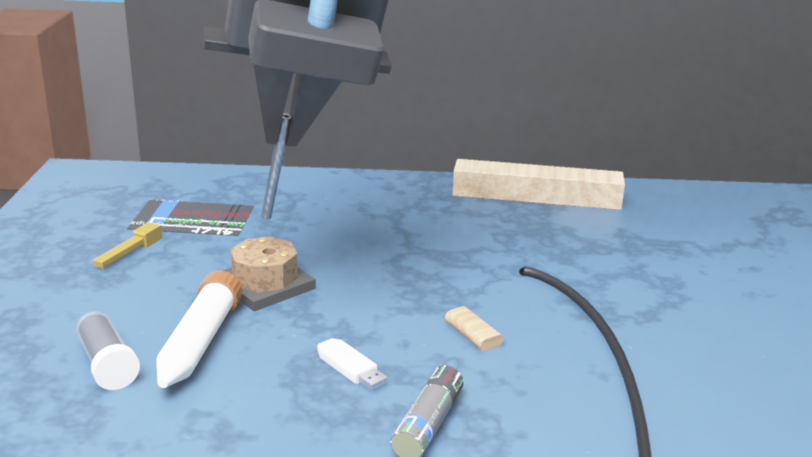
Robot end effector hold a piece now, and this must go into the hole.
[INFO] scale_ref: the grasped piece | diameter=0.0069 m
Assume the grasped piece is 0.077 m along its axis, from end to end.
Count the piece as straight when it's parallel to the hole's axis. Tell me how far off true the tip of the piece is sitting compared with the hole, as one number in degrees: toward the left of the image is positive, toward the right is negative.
11°
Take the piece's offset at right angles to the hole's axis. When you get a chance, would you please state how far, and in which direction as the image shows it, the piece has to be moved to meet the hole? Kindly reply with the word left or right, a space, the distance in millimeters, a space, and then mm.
right 1.2 mm
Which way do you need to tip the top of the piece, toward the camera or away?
away
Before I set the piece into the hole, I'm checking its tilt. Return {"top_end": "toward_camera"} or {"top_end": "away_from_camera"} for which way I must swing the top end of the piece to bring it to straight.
{"top_end": "away_from_camera"}
